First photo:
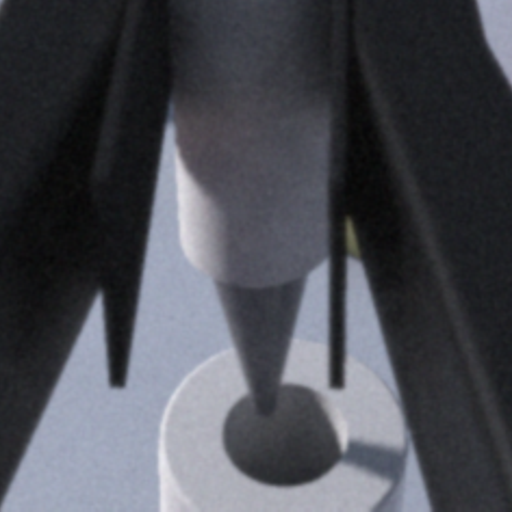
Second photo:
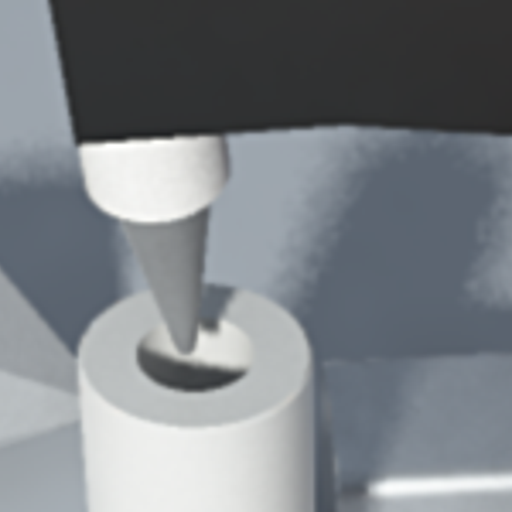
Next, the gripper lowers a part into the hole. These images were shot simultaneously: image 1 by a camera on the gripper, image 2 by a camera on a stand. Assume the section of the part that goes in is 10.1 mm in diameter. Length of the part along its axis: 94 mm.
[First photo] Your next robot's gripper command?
Tilt the part's upper end 2.6 degrees to the right and 5.4 degrees toward the viewer, pivoting on its tip. Move the part 2.0 mm to the right and 1.0 mm toward the viewer. Then slide it straight in.
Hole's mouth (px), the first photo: (284, 433)
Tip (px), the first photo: (264, 408)
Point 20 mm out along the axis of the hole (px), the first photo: (291, 288)
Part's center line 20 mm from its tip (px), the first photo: (259, 245)
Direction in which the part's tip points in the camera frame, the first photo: [-0.01, 0.87, 0.49]
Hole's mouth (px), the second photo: (195, 354)
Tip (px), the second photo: (186, 347)
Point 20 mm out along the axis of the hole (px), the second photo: (188, 185)
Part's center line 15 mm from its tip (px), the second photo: (167, 227)
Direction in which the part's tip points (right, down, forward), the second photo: [0.07, 0.58, 0.82]
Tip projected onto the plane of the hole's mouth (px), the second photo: (187, 367)
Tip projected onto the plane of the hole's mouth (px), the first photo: (263, 424)
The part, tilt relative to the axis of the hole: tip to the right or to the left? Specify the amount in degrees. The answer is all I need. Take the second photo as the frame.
5.2 degrees right
